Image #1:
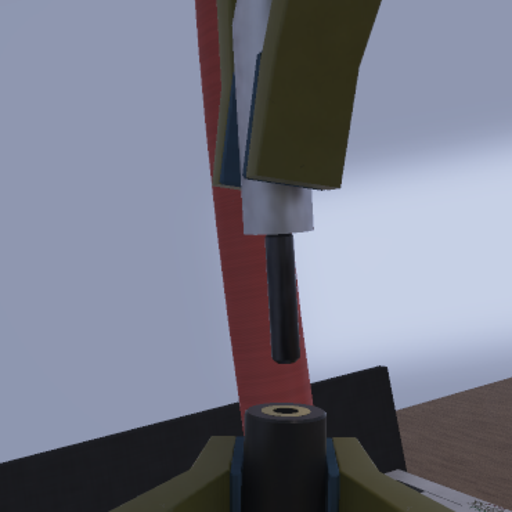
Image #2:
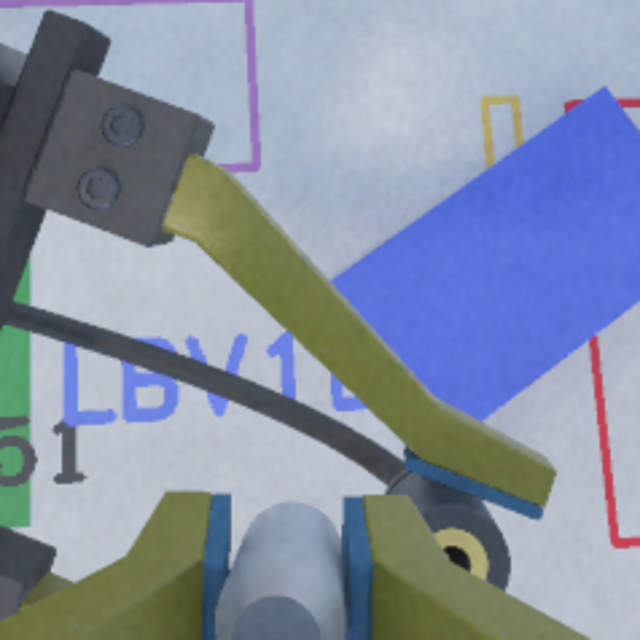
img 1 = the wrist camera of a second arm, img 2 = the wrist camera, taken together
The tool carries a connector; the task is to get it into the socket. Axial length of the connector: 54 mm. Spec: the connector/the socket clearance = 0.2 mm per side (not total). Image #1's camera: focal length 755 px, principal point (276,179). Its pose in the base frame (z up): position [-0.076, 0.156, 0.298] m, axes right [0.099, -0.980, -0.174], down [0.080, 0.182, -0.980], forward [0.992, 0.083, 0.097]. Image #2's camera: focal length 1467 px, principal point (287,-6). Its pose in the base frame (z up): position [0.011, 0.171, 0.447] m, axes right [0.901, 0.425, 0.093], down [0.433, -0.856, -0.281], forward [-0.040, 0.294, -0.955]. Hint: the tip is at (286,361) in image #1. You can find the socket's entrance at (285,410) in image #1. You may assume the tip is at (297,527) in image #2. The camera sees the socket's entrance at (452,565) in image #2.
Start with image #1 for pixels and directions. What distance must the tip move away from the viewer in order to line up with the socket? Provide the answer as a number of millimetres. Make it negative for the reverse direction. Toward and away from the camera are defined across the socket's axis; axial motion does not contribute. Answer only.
18.9
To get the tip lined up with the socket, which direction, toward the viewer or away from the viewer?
away
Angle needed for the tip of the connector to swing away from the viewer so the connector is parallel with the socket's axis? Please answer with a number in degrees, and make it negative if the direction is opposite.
-4
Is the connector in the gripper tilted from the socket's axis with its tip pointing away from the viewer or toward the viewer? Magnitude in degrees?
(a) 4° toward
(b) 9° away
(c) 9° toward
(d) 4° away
d
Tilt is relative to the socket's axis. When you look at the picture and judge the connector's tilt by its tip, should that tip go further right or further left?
The tip should go further left.
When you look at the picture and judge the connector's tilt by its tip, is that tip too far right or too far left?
The tip is too far right.
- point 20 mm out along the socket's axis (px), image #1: (288,286)
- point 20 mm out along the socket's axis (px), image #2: (476,621)
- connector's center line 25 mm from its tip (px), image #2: (289,569)
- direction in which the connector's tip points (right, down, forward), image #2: [0.03, 0.20, 0.98]
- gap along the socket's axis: 10.9 mm
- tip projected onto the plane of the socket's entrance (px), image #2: (295,502)
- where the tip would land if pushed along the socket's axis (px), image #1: (284,442)
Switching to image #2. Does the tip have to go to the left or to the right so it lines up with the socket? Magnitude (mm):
17.6 mm right
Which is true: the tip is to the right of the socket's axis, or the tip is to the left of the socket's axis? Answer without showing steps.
left
